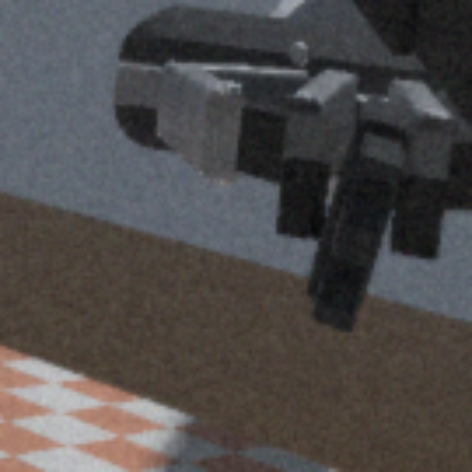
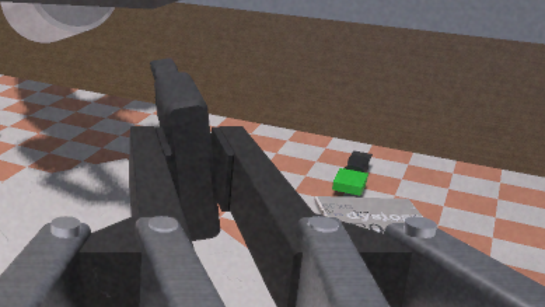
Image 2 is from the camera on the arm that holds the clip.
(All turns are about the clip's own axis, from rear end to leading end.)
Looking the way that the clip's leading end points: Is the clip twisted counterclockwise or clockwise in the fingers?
counterclockwise
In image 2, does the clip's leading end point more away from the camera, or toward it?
away
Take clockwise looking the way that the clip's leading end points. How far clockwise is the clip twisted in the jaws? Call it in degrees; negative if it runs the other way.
-10
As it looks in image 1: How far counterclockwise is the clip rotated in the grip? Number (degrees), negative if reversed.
-10
